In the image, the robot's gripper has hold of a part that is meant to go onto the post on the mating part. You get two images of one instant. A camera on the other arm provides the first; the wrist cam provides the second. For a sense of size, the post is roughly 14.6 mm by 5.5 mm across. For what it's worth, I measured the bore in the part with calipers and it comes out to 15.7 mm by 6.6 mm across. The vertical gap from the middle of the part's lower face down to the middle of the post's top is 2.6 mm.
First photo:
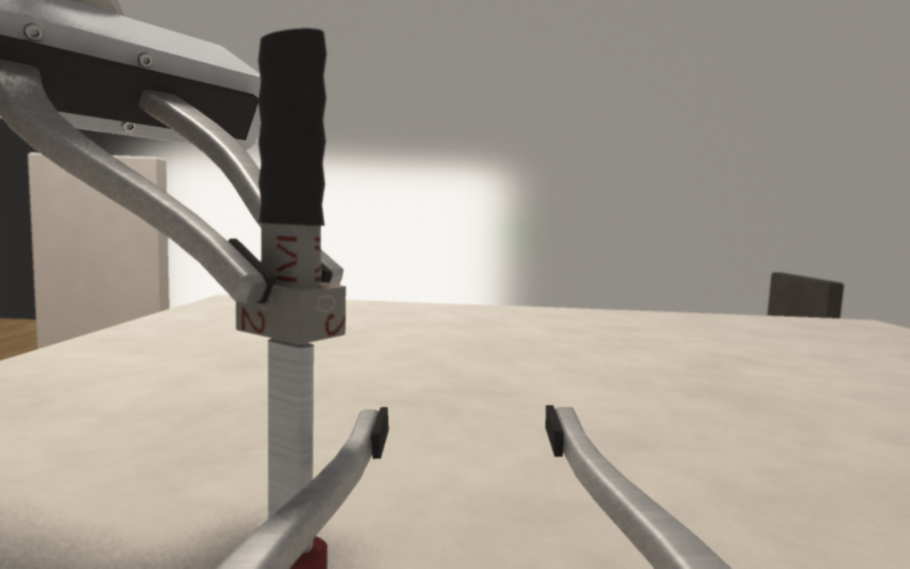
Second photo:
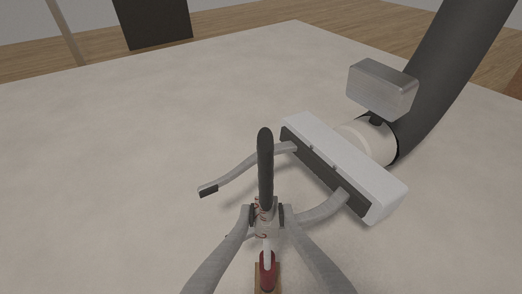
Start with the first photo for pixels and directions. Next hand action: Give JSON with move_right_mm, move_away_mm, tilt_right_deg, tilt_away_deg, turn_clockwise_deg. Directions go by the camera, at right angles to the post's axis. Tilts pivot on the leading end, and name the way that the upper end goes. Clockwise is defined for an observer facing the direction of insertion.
{"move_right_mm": 0.0, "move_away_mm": 0.0, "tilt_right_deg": 0, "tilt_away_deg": 0, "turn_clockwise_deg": 0}
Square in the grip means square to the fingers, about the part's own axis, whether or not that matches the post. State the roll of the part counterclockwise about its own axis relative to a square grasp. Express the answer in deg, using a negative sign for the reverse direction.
0
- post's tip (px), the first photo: (290, 342)
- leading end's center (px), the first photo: (290, 332)
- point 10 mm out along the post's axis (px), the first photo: (290, 303)
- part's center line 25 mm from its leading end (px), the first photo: (290, 233)
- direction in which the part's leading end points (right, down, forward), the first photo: [-0.04, 0.99, 0.12]
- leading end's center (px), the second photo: (266, 222)
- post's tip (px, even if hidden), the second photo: (266, 224)
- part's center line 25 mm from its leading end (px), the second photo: (266, 198)
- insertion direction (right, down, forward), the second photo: [0.02, 0.76, 0.65]
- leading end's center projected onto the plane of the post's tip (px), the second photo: (266, 224)
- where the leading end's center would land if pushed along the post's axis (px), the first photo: (290, 342)
